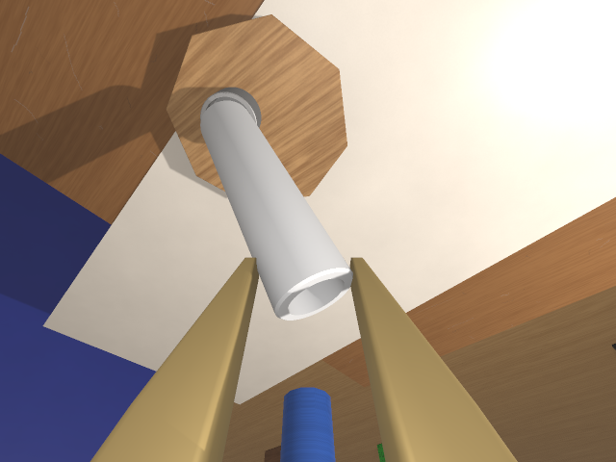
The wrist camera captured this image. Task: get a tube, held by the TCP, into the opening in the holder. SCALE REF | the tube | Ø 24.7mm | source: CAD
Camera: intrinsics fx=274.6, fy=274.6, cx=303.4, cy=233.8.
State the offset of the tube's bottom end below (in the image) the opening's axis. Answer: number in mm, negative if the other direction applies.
-1.8
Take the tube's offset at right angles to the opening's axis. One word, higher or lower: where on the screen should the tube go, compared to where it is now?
lower
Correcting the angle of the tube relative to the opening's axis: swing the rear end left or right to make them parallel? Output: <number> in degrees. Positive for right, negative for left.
-24.6
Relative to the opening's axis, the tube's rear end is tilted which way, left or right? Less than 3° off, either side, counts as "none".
Right
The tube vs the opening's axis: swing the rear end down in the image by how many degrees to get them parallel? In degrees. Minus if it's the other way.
-15.2
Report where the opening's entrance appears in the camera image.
x=228, y=123
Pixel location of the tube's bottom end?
x=227, y=126
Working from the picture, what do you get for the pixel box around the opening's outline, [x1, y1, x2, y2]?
[204, 96, 252, 147]
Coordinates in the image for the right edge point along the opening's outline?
x=252, y=123
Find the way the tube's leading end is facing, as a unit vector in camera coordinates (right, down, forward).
[-0.42, -0.72, 0.56]
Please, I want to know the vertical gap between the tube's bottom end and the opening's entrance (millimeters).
14.9 mm
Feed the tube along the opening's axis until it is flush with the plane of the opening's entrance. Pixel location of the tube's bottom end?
x=233, y=119
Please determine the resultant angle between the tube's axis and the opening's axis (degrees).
29.5°
